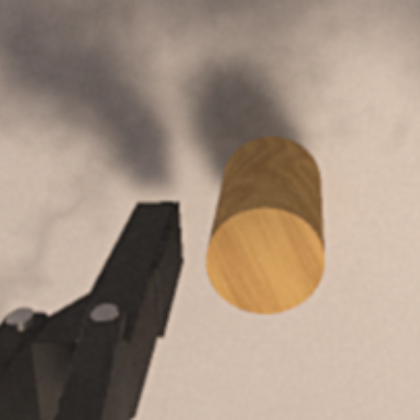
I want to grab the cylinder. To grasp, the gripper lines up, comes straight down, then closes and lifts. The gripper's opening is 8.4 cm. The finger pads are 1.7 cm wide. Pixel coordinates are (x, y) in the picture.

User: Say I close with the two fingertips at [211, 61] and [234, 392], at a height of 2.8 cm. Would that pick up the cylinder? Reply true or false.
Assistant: true
